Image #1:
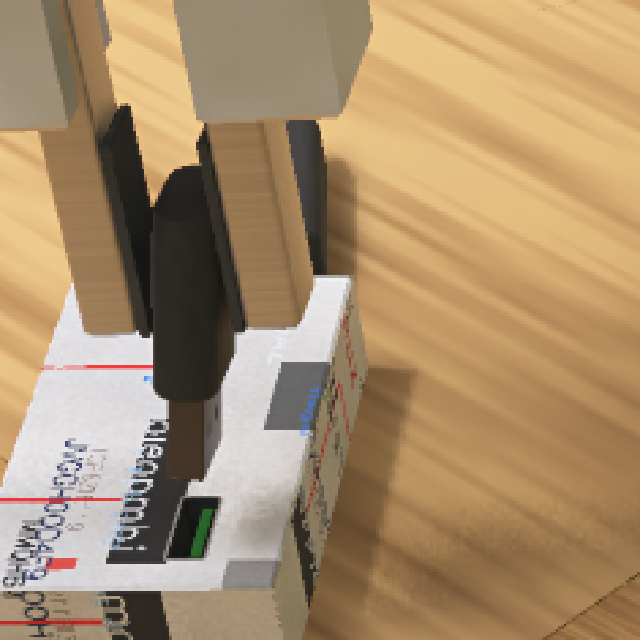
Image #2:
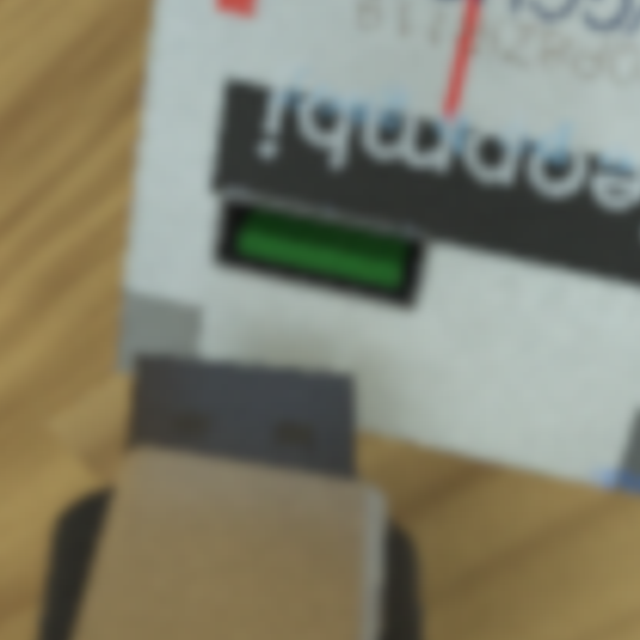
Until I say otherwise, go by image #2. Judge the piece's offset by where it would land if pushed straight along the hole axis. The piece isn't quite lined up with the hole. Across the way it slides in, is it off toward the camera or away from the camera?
away
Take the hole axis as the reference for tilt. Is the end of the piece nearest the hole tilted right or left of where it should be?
left
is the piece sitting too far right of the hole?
no
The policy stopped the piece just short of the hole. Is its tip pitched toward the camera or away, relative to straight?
Its tip is pitched toward the camera.
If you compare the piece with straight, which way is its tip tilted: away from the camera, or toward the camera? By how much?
Toward the camera, 4 degrees
